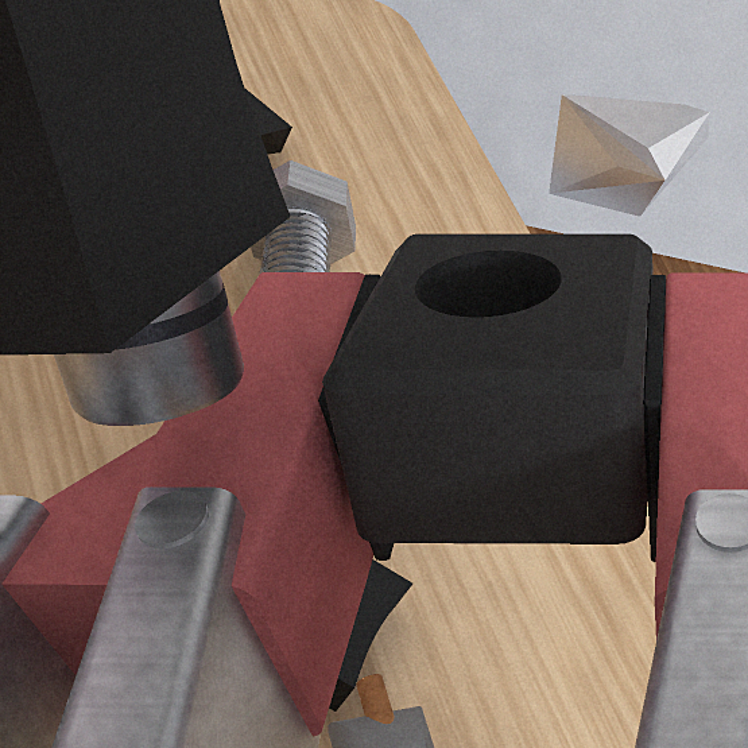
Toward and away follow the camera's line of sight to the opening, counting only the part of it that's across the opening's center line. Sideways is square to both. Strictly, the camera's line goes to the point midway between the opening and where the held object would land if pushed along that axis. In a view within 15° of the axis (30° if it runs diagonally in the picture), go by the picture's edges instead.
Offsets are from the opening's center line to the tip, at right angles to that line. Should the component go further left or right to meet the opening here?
right
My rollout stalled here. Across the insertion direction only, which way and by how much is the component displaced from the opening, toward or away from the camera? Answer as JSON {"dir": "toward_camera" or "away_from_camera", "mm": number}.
{"dir": "toward_camera", "mm": 12}
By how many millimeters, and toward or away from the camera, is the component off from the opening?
12 mm toward the camera.
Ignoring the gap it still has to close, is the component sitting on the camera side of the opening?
Yes
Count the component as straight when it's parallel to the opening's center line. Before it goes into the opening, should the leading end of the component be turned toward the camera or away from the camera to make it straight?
away
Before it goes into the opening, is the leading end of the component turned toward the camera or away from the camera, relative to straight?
toward
